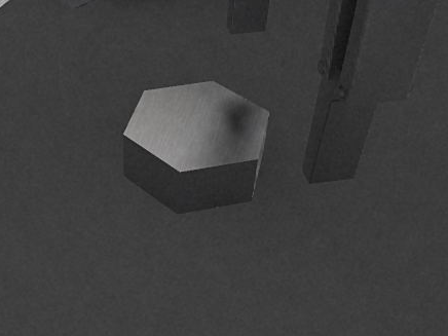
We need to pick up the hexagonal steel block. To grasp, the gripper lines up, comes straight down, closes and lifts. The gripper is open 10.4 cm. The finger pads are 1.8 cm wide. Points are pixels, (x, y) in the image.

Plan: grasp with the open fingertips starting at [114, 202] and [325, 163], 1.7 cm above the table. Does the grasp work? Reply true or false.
false
